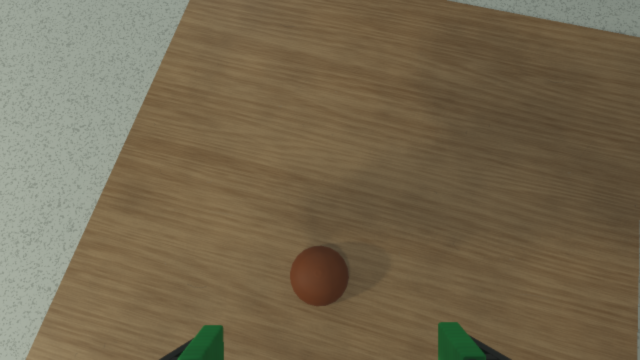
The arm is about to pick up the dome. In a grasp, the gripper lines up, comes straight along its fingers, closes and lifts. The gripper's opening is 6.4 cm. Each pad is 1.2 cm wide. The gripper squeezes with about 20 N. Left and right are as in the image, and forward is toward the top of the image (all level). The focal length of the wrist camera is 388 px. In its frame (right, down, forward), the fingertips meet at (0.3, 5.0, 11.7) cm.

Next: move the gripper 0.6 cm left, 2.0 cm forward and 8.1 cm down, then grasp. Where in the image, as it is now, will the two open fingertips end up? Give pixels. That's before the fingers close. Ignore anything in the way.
(255, 290) and (379, 288)

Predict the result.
It slips out as the fingers close.

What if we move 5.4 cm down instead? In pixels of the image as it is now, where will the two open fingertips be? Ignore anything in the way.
(256, 335) and (405, 334)

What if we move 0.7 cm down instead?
(230, 346) and (431, 343)

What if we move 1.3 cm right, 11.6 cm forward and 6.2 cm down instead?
(294, 106) and (412, 103)

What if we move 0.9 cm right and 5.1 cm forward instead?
(262, 186) and (450, 182)

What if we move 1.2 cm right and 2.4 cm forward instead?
(268, 268) and (470, 265)
